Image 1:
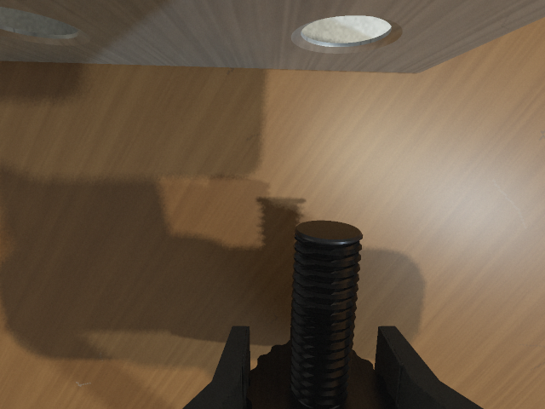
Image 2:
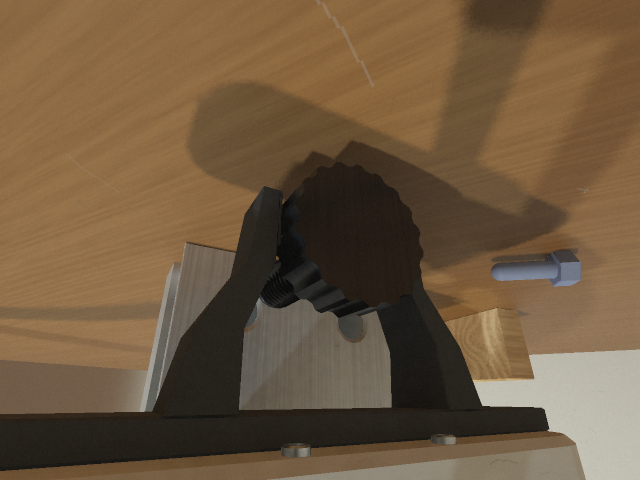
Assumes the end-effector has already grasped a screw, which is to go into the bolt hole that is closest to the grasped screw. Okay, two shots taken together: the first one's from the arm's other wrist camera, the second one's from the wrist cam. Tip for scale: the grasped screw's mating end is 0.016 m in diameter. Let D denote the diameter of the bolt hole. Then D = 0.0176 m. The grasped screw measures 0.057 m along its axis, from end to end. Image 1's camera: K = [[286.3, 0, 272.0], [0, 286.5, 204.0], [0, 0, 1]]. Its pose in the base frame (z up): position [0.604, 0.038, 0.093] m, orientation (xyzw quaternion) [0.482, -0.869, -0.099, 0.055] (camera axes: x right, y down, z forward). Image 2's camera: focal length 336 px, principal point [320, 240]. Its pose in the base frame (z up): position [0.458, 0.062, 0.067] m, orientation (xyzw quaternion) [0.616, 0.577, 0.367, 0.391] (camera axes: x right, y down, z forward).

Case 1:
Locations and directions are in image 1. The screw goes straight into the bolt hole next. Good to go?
Yes. It's lined up and straight, so push it straight in.
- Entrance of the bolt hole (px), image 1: [344, 37]
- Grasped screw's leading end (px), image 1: [327, 228]
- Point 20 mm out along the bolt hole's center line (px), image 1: [336, 139]
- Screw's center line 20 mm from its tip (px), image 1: [323, 306]
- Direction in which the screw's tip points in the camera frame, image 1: [0.02, -0.98, -0.22]
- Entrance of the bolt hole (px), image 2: [241, 309]
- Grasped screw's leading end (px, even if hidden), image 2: [275, 288]
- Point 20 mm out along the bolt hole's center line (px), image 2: [255, 299]
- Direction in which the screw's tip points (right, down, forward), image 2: [-0.49, 0.37, 0.79]
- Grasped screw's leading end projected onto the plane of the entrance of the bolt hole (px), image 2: [242, 310]
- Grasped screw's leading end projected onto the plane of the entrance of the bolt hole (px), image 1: [341, 37]
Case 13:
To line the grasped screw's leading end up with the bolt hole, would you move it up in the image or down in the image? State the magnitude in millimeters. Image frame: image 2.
0.3 mm up
